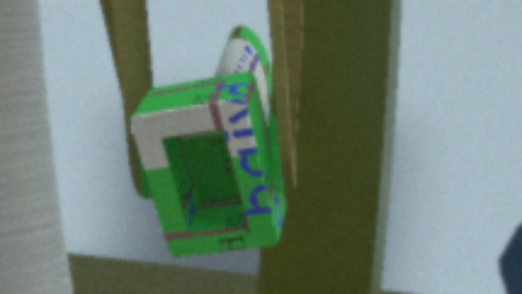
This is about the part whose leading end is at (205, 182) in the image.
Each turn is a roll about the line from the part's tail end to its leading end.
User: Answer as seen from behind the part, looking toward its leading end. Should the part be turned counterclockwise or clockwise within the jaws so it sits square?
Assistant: counterclockwise

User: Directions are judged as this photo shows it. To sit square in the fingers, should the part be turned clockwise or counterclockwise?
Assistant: clockwise

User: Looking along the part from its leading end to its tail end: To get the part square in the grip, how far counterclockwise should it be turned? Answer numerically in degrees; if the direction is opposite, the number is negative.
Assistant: -7

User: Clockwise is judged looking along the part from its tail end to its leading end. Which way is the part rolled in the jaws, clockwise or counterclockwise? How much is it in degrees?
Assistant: clockwise, 7°
